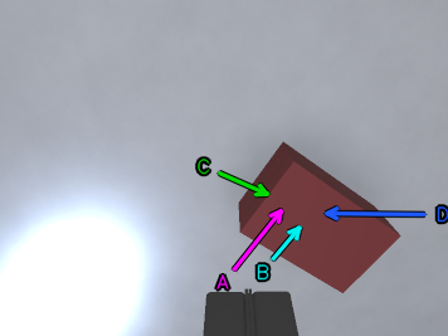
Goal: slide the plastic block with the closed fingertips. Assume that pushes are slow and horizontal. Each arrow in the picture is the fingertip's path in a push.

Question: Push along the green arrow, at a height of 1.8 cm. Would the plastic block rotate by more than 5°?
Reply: No.
